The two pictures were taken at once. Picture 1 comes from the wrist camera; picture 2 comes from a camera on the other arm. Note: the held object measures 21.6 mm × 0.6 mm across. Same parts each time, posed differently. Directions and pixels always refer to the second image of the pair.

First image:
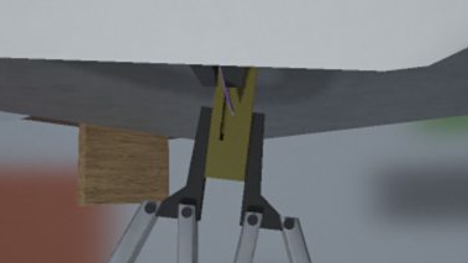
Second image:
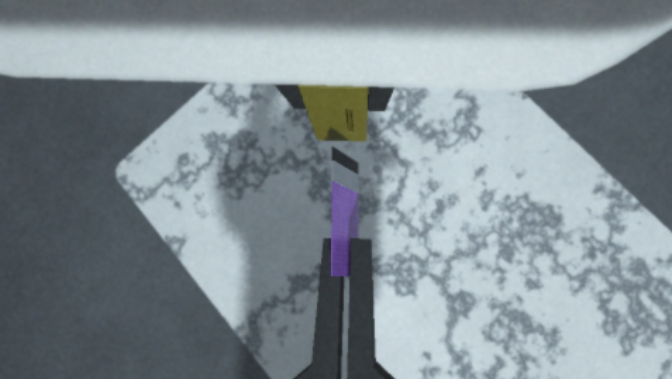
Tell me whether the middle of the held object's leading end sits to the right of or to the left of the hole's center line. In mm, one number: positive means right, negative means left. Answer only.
-0.7
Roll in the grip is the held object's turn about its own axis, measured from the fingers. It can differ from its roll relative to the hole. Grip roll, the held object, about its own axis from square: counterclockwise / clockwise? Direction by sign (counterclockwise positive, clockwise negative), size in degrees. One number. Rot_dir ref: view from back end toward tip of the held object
14
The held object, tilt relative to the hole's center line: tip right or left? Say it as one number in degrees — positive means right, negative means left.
-2
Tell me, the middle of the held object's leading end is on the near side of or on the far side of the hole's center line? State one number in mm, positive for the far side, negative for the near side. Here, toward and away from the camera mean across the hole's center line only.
8.1
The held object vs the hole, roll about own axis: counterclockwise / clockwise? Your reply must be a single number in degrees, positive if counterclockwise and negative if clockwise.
19
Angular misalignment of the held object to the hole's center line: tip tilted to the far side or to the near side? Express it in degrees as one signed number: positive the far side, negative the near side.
1
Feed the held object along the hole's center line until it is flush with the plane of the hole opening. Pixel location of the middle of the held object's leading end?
(346, 129)

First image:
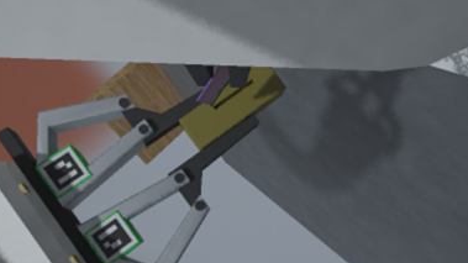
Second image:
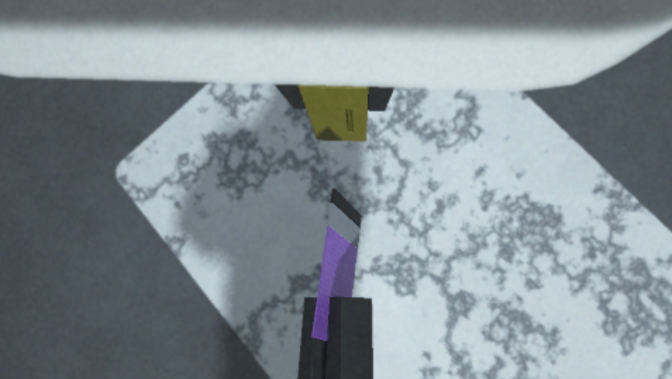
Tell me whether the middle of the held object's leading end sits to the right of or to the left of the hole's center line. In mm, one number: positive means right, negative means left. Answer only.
0.3
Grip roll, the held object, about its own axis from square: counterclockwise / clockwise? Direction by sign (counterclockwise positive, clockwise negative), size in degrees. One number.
-32
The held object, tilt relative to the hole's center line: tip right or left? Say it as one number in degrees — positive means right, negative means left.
5
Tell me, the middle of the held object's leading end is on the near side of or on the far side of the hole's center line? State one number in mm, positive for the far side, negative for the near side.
-5.0
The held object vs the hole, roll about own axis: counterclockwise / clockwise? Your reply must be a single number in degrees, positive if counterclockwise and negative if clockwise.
20
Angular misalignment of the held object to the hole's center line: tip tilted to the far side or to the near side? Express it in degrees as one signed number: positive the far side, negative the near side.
12
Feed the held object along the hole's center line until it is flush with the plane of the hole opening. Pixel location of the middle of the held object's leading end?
(350, 117)

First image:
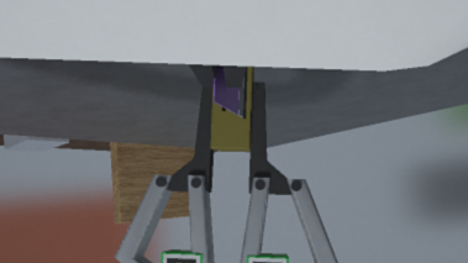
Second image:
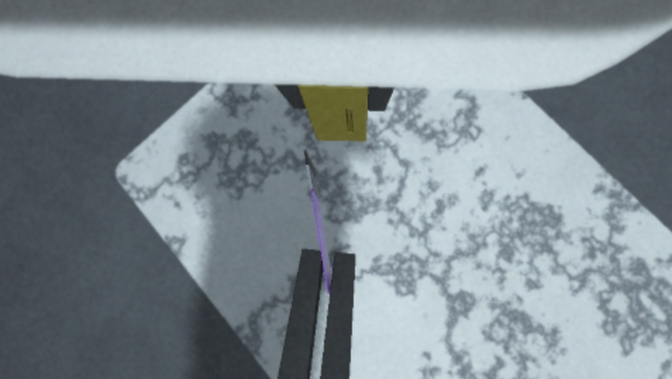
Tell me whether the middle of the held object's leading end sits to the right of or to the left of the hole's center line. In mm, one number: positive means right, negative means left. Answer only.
-10.9
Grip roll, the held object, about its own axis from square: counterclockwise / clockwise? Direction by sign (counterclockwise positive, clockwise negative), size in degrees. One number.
0
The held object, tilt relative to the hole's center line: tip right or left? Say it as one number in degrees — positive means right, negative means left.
-12
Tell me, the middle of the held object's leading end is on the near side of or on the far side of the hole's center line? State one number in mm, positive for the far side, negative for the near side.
-5.2
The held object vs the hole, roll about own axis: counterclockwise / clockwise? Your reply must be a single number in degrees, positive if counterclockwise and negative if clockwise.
0
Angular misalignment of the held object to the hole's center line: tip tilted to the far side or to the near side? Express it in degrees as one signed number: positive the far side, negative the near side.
1
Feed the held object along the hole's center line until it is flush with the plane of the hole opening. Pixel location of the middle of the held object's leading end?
(311, 114)

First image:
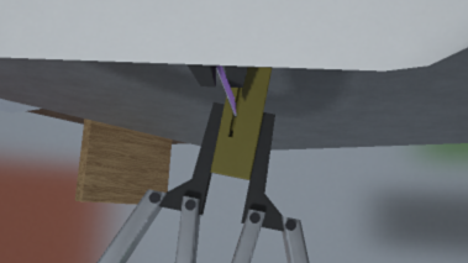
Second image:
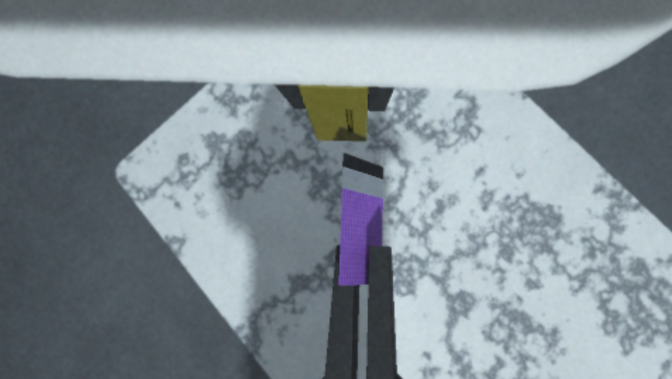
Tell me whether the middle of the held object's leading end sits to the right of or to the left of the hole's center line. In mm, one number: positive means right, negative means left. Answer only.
4.8
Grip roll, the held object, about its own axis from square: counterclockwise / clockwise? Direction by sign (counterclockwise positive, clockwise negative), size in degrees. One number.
23
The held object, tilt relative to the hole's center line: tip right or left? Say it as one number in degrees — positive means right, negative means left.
0
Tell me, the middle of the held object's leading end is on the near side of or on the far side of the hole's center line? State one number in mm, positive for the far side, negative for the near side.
4.2
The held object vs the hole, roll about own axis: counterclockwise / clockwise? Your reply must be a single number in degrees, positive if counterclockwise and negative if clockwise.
33
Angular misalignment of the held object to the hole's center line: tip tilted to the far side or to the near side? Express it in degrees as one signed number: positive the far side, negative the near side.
0
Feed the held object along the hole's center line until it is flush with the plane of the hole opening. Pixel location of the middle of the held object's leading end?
(365, 126)

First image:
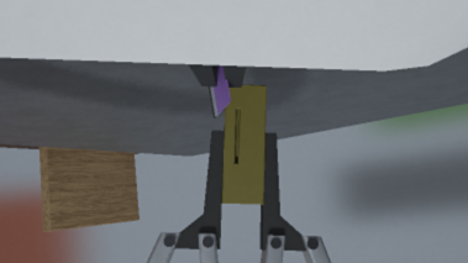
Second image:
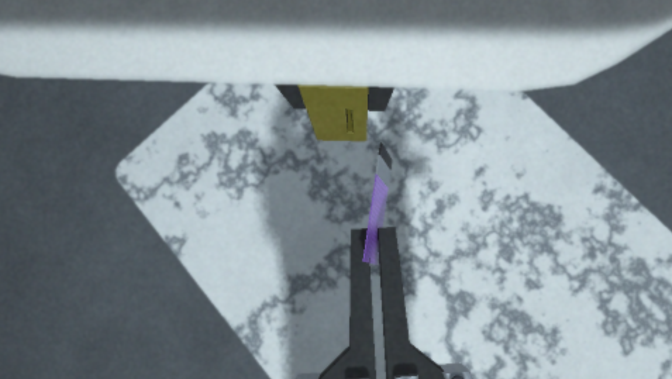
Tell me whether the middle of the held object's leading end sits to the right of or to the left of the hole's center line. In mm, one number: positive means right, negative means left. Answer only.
11.7
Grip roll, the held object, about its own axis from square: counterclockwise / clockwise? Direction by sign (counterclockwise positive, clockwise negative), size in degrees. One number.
12
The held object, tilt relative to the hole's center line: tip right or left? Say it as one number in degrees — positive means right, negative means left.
7
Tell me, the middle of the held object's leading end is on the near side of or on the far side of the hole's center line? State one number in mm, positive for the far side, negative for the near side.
16.8
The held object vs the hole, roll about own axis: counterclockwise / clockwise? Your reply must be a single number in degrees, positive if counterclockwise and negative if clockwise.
12
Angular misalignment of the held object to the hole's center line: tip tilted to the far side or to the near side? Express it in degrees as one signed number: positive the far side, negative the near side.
0
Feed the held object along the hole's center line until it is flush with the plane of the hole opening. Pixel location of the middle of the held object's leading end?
(386, 138)
